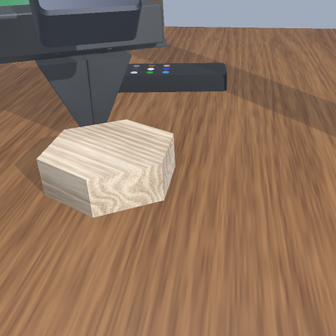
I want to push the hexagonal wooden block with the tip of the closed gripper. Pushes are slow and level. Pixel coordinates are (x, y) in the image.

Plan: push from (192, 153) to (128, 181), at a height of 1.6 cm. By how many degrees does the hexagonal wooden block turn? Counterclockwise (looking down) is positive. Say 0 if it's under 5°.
-30
